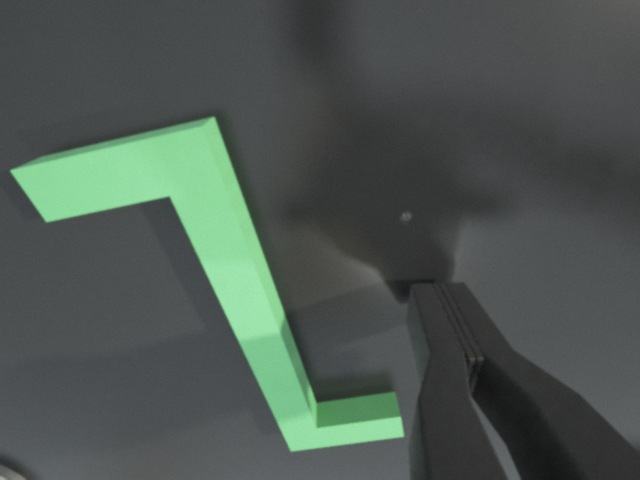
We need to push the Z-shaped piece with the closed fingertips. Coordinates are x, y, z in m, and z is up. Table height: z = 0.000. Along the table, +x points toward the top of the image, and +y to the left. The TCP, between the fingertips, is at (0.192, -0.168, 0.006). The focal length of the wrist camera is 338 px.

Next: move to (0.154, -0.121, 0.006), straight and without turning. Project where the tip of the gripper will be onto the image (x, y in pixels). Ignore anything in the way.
(300, 376)

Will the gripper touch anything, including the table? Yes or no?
Yes
